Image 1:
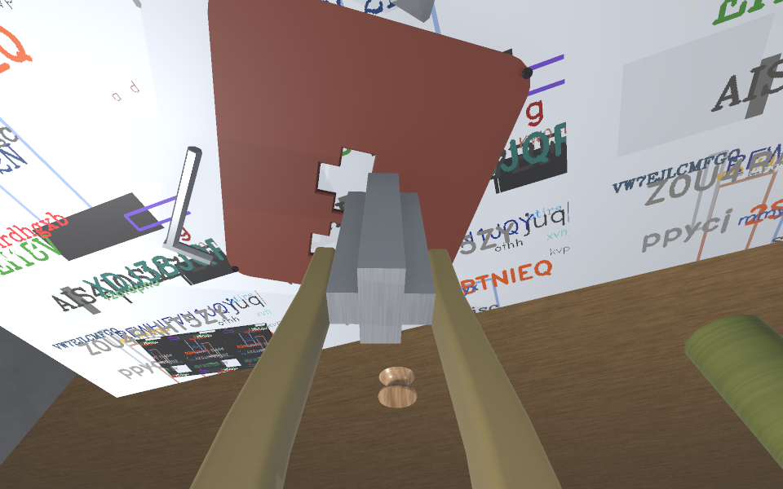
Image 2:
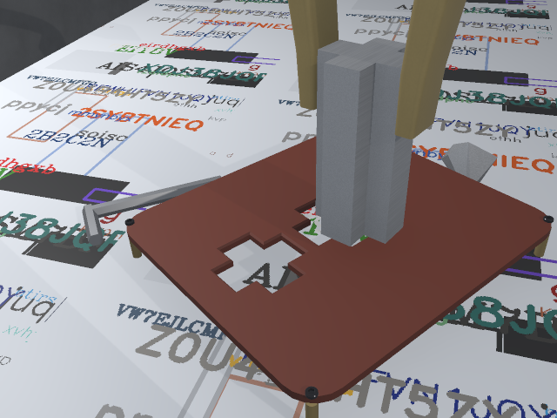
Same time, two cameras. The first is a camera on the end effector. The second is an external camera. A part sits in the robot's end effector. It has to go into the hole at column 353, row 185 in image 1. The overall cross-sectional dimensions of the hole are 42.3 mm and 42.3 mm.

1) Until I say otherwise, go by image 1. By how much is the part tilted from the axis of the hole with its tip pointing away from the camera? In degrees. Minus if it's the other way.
1
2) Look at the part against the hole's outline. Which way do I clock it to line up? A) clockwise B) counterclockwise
A
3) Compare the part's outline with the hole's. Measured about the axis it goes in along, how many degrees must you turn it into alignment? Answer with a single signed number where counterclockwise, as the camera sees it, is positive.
-12 degrees
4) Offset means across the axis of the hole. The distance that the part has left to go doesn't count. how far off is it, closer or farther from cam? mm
farther, 5 mm
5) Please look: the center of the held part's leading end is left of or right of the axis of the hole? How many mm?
Right, 19 mm
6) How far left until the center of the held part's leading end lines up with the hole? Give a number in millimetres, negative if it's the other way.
19
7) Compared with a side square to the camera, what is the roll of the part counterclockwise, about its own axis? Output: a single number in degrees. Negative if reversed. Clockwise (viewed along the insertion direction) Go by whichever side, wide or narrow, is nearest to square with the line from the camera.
0
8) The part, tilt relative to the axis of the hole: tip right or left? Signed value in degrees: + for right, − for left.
0
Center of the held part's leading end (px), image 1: (382, 205)
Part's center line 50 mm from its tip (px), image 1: (381, 255)
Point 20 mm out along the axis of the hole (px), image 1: (350, 201)
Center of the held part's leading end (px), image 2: (358, 220)
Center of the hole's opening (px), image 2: (336, 219)
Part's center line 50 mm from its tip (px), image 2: (364, 128)
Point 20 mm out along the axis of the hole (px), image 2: (336, 187)
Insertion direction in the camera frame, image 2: [0.04, 0.82, 0.57]
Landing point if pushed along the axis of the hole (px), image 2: (357, 238)
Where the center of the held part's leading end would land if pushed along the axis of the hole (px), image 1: (383, 196)
